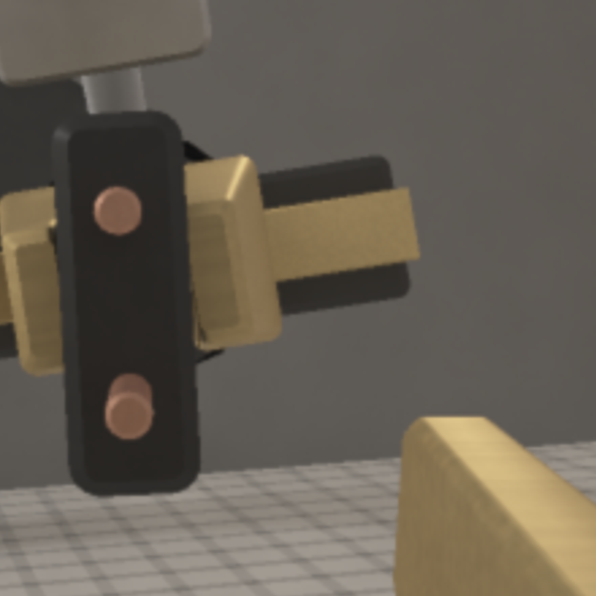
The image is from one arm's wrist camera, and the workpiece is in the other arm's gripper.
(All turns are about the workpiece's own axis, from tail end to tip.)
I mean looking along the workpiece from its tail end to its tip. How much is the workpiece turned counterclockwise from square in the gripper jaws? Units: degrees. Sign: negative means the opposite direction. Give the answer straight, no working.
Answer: 6
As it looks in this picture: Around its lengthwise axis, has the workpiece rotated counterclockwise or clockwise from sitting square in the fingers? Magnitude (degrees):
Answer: clockwise, 6 degrees
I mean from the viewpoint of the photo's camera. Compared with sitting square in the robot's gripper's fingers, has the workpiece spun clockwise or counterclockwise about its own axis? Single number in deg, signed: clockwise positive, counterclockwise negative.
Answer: 6
